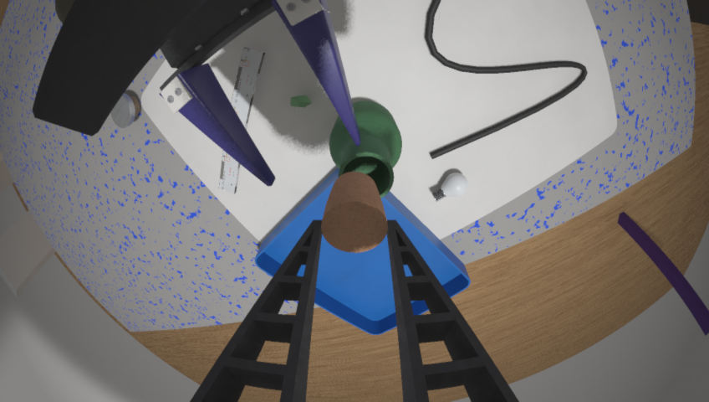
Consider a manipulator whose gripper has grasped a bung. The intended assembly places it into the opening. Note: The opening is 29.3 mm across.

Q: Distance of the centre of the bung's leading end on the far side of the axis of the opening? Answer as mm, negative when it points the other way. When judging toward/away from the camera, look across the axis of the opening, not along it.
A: 1
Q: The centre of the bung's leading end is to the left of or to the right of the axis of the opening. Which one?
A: Left
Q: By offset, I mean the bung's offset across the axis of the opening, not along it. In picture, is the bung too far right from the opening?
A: No
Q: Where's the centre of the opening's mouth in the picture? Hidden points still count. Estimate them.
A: [366, 178]
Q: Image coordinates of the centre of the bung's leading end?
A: [354, 191]
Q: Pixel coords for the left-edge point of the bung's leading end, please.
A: [332, 191]
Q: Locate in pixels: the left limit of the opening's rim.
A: [341, 178]
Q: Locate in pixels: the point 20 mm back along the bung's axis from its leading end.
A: [354, 212]
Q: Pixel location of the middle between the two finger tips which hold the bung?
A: [354, 223]
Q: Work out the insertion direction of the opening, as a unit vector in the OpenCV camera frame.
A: [0.03, -0.51, 0.86]
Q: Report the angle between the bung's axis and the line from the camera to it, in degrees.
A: 32
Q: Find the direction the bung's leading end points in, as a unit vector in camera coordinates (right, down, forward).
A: [0.00, -0.55, 0.83]
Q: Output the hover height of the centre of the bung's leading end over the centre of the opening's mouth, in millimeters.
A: 15
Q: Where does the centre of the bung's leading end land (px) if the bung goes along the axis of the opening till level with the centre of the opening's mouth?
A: [355, 179]
